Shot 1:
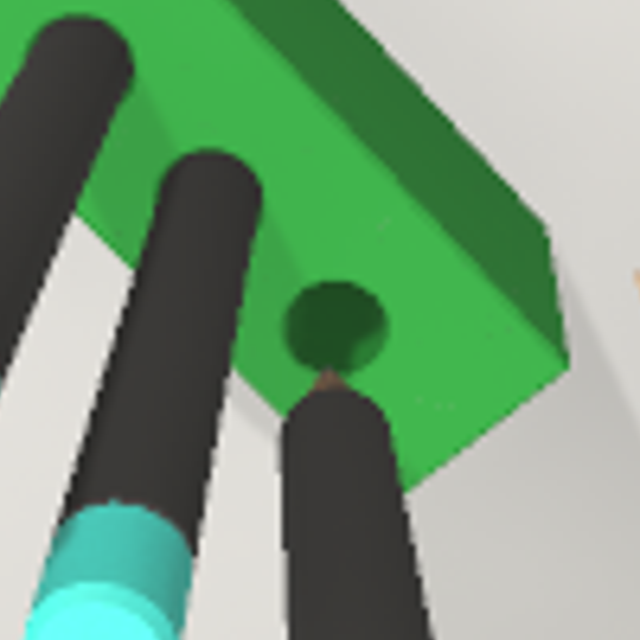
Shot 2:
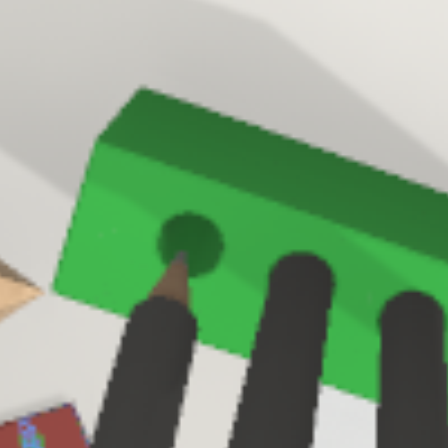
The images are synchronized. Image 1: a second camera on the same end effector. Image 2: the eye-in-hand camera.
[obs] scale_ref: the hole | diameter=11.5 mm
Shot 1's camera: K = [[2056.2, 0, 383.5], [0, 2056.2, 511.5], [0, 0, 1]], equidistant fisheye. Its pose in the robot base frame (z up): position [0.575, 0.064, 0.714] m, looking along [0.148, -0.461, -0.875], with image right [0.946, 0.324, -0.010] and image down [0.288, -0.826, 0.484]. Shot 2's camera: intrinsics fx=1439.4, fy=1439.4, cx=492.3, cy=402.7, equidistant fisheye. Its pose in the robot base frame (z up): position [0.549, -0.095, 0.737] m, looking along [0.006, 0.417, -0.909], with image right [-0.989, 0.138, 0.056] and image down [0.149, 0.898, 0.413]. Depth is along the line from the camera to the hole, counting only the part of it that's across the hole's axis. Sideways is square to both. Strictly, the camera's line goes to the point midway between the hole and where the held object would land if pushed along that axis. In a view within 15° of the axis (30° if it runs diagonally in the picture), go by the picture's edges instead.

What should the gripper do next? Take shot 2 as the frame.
Swing the held pen's rear end 4° to the left and 8° nearer to the camera, pivoting on its leading end. Shift the held pen 1 mm to the right and 1 mm further from the camera. Then slide it straight in.
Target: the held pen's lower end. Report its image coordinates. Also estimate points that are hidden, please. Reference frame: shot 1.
[326, 371]
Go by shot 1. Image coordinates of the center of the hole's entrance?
[335, 330]
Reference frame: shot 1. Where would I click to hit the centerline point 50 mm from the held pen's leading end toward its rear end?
[347, 539]
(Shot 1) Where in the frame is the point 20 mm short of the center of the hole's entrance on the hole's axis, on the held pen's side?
[329, 409]
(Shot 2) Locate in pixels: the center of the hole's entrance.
[189, 246]
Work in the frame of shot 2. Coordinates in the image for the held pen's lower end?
[182, 253]
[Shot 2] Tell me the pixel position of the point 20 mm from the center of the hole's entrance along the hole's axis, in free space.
[172, 286]
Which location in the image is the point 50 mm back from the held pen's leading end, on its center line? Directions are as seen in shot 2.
[137, 426]
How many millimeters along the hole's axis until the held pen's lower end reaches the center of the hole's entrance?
8 mm
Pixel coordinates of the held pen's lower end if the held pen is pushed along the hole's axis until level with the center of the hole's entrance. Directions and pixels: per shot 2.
[189, 238]
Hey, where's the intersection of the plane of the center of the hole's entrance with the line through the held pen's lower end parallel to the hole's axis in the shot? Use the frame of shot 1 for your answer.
[329, 340]
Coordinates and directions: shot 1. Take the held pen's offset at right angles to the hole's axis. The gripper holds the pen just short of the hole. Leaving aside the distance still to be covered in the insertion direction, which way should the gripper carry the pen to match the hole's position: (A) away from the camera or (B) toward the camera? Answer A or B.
B
